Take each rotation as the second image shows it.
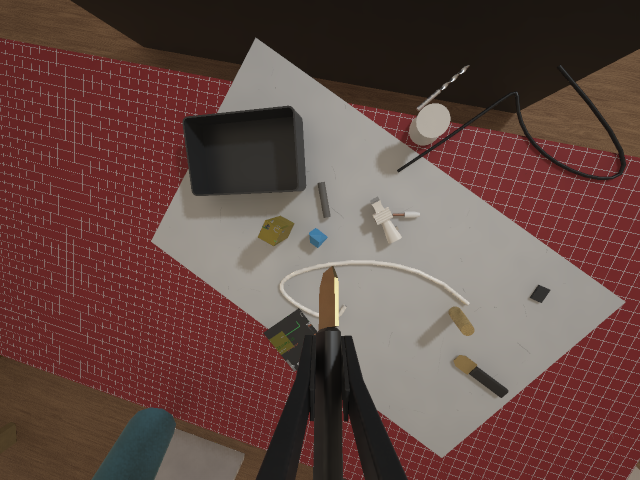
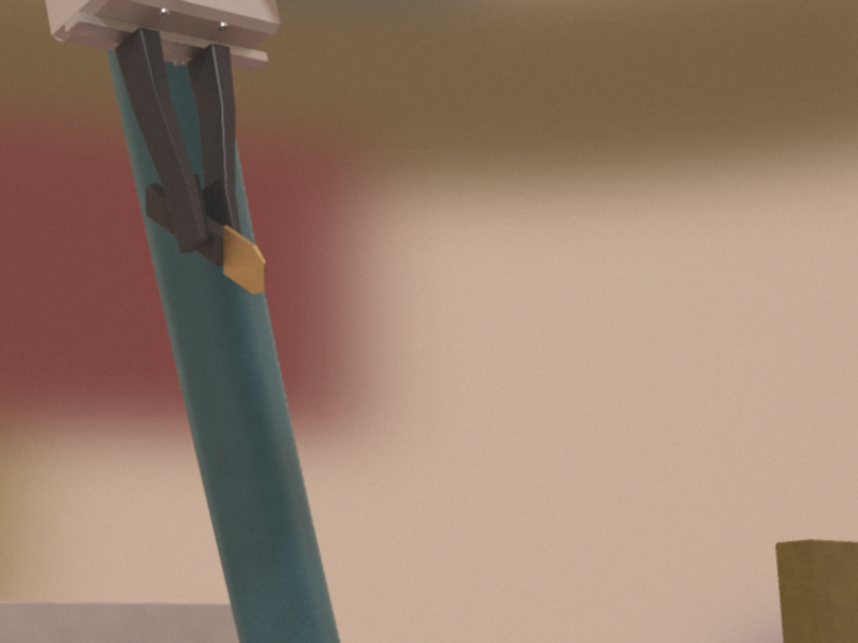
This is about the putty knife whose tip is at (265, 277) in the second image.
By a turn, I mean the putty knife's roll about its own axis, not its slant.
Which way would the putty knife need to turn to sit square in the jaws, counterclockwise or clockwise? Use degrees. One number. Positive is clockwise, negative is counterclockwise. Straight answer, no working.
19
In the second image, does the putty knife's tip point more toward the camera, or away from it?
toward
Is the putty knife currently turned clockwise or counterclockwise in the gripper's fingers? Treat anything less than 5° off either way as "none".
counterclockwise
